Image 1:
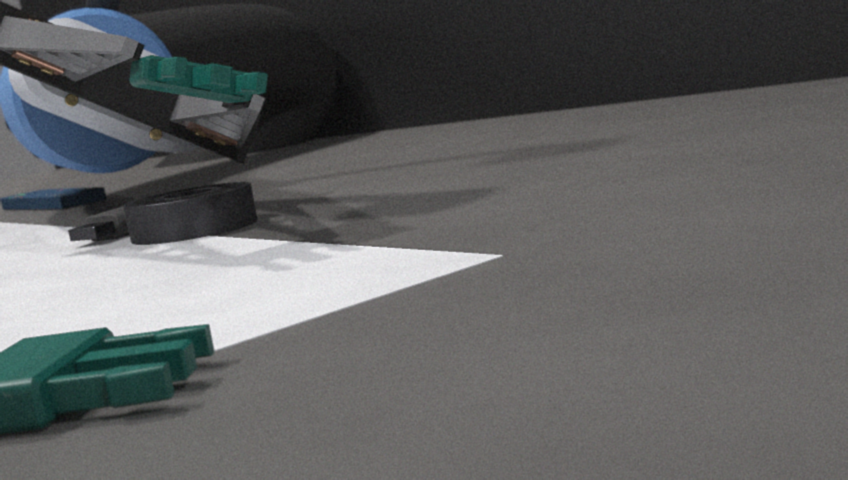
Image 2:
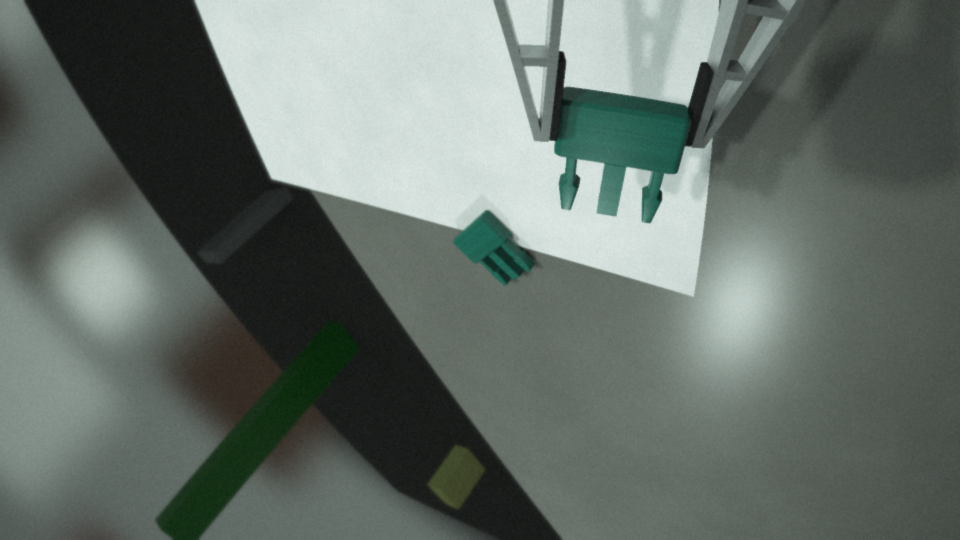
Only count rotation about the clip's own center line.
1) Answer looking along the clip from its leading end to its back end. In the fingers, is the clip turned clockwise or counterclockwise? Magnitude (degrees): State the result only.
13.8 degrees counterclockwise

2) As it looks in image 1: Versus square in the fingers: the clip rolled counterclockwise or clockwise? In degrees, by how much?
13.8 degrees counterclockwise

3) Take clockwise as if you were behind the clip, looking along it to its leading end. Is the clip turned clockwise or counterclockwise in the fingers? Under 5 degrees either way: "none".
Clockwise

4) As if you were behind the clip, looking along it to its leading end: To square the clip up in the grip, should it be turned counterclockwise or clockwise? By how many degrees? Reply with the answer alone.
13.8 degrees counterclockwise
